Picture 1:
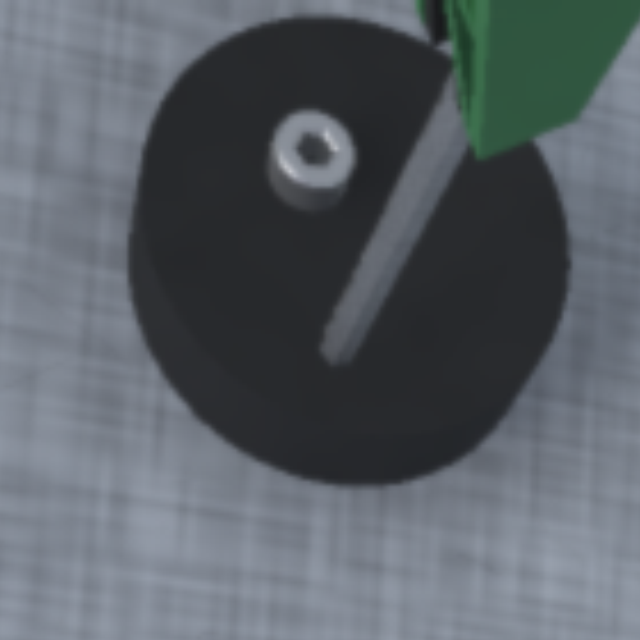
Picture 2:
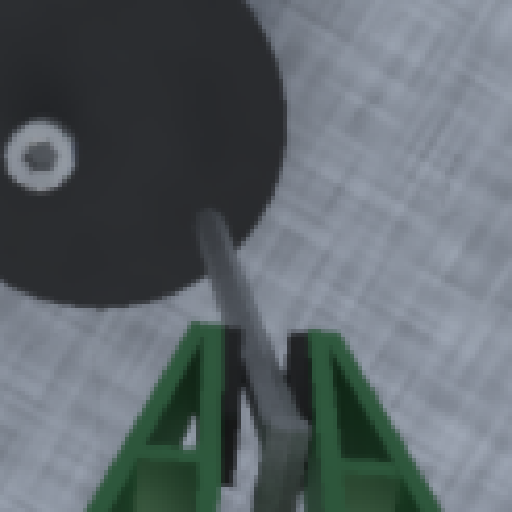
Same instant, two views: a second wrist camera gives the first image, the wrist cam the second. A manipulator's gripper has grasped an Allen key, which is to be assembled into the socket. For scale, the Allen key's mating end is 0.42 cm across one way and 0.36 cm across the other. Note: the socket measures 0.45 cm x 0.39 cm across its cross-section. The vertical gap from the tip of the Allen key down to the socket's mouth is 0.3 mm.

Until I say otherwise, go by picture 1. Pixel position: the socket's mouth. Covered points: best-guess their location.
[315, 147]
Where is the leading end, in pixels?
[336, 349]
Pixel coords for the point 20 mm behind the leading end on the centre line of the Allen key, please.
[378, 267]
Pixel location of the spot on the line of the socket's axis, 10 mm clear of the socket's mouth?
[333, 91]
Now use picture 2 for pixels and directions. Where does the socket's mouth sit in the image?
[39, 157]
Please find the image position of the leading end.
[207, 222]
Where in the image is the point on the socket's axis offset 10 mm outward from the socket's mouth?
[31, 170]
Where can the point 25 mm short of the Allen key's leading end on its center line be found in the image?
[224, 271]
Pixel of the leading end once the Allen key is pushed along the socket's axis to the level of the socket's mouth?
[207, 221]
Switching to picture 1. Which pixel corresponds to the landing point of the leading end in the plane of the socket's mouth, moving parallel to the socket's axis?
[335, 350]
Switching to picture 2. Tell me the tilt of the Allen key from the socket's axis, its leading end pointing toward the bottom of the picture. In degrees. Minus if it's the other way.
-2
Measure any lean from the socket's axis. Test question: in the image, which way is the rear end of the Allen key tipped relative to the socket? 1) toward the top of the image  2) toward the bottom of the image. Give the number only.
2
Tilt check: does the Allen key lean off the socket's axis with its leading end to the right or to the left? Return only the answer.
left
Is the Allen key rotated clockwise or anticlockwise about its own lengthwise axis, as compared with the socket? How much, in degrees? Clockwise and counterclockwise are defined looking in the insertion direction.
Can't tell exactly from this view: somewhere between 13° clockwise and 19° anticlockwise. I'd look again from closer, or from another side.
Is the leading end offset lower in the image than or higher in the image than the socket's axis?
lower
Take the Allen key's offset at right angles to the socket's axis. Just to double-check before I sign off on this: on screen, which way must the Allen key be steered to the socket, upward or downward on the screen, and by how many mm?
Upward, 9.1 mm
